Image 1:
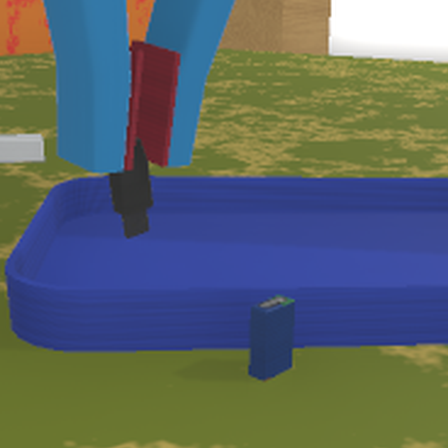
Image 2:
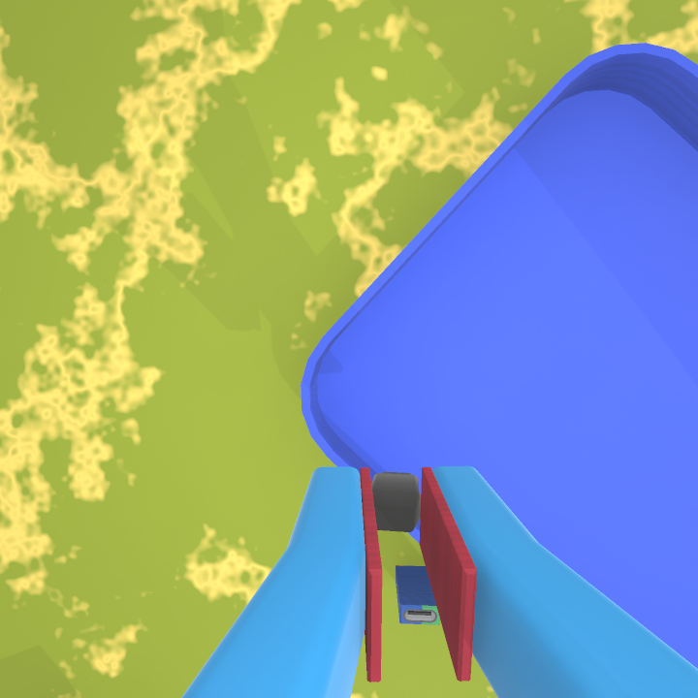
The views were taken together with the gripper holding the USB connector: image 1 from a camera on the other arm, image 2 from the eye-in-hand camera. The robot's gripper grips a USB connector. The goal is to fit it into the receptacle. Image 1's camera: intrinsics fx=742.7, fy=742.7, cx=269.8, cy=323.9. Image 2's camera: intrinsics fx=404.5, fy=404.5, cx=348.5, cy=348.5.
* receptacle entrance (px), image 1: (273, 302)
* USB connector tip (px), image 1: (137, 233)
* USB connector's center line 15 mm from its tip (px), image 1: (129, 180)
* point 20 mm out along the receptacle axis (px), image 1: (276, 226)
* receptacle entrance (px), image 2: (420, 615)
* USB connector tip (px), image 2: (396, 477)
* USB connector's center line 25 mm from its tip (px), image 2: (393, 517)
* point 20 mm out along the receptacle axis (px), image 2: (430, 676)
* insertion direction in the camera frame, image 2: [0.05, -0.04, 1.00]
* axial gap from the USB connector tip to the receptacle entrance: 10.4 mm
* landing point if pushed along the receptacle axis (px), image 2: (394, 463)
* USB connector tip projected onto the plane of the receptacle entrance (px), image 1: (138, 269)
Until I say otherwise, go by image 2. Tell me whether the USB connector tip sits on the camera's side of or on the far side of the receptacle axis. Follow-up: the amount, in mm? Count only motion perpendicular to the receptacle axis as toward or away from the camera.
camera's side, 43.8 mm
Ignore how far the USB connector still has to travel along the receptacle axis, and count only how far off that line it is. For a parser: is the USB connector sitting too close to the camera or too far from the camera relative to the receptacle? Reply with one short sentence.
It is too close to the camera.
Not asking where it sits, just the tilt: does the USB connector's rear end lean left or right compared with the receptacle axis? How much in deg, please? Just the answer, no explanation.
left, 5 deg
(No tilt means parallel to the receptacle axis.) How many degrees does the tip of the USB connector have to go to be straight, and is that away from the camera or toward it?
3°, toward the camera
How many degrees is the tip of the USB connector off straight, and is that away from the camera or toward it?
3°, away from the camera
